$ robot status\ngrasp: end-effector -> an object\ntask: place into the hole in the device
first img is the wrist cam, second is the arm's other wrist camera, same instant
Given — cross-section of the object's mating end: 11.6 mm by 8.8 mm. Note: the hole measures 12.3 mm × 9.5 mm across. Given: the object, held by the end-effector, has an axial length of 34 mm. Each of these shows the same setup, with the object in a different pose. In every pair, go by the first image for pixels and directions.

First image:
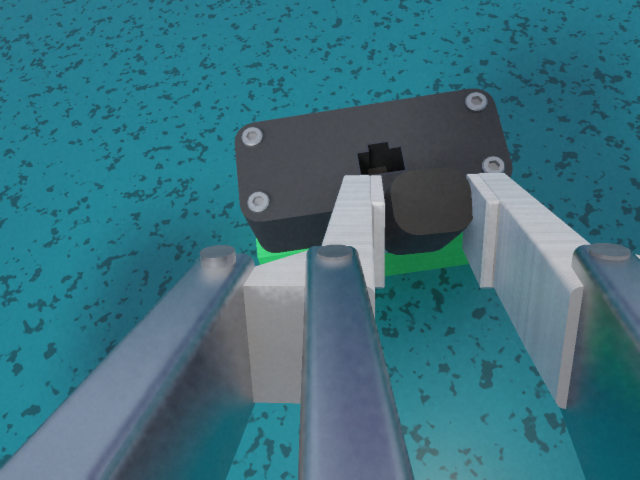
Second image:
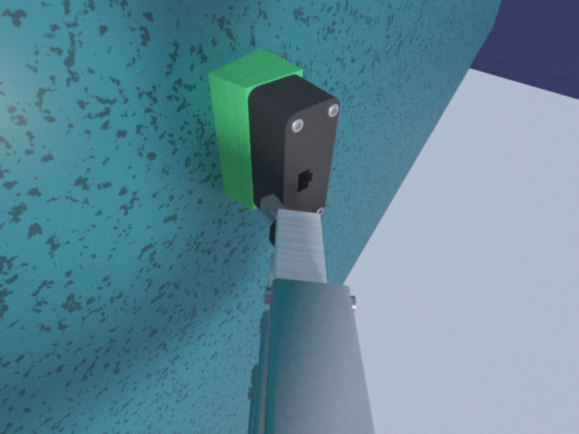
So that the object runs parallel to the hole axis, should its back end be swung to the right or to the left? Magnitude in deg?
Left, 8 degrees
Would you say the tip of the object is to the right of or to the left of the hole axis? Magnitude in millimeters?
Right, 7 mm
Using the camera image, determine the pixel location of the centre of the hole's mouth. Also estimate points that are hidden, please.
(381, 161)

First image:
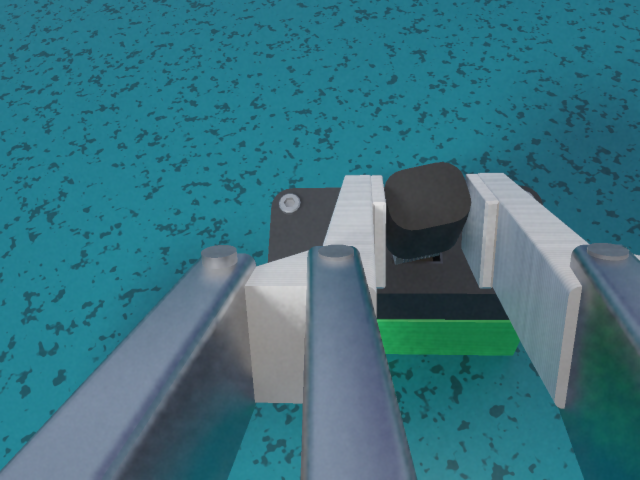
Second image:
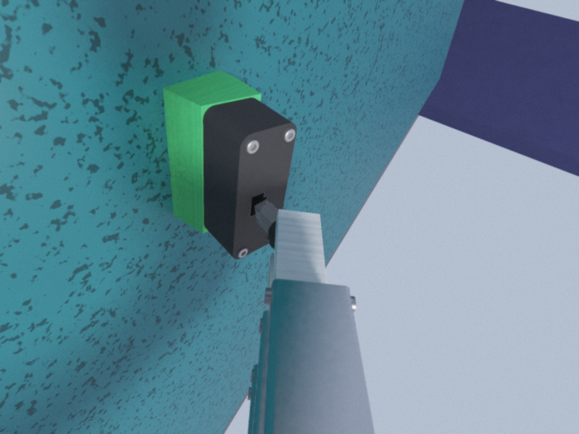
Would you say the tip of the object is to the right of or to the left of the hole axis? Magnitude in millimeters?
Left, 1 mm
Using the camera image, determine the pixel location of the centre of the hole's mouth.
(416, 248)

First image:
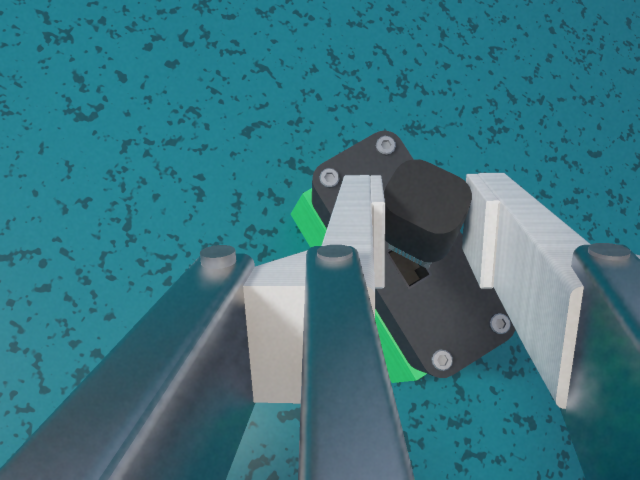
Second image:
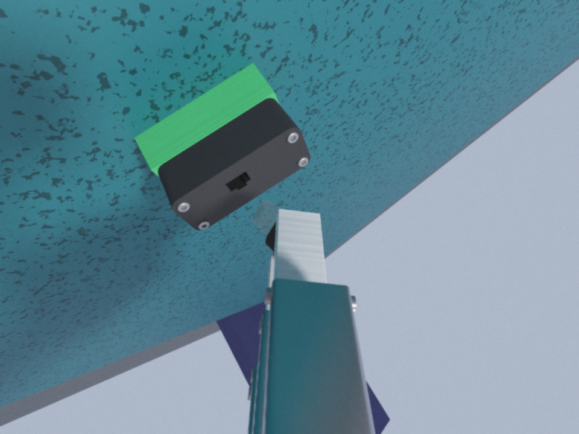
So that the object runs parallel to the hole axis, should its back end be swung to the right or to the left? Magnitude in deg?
Right, 6 degrees
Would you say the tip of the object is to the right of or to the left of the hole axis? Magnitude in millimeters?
Left, 3 mm
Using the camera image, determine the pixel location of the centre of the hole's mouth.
(408, 263)

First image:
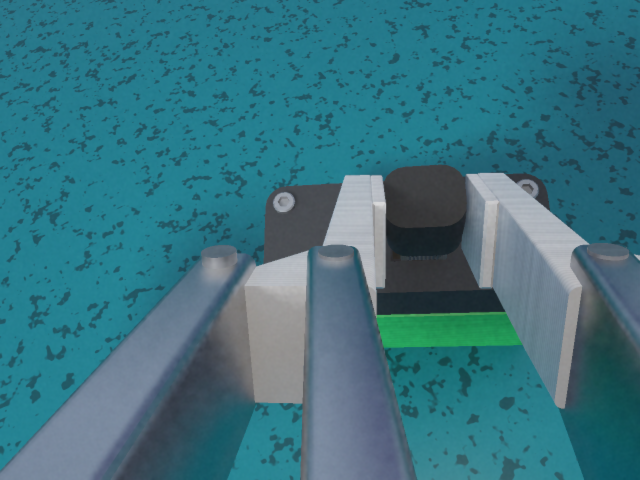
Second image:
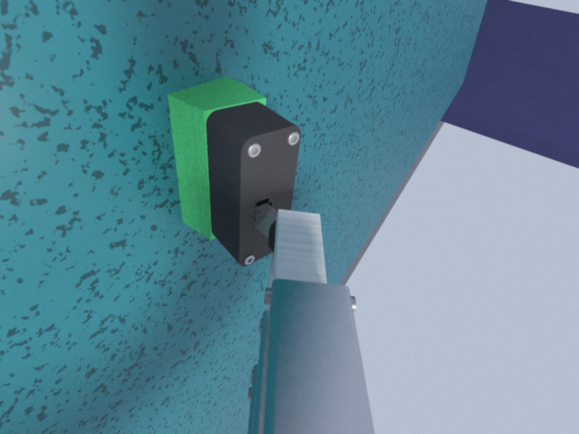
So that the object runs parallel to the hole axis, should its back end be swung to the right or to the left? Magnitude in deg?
Right, 3 degrees
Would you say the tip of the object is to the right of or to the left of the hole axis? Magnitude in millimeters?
Right, 2 mm
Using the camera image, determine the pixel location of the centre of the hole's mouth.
(415, 244)

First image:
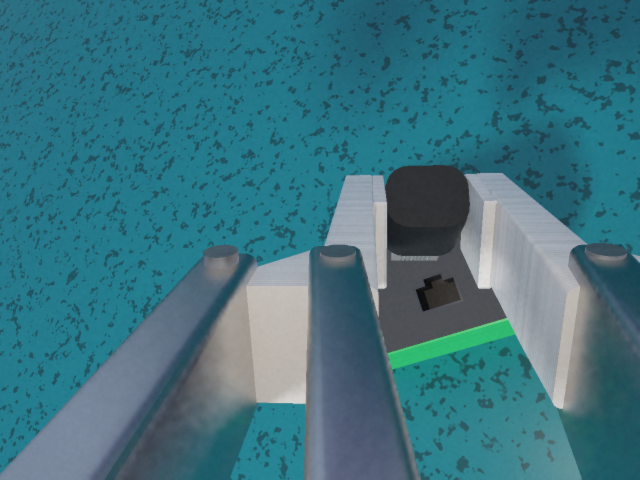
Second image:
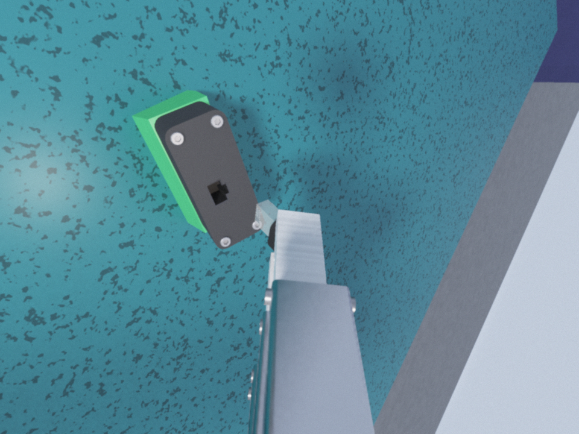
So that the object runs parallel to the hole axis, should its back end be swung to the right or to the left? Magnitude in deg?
Left, 16 degrees
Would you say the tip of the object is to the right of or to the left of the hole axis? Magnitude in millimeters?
Left, 1 mm
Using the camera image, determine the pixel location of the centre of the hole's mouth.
(437, 294)
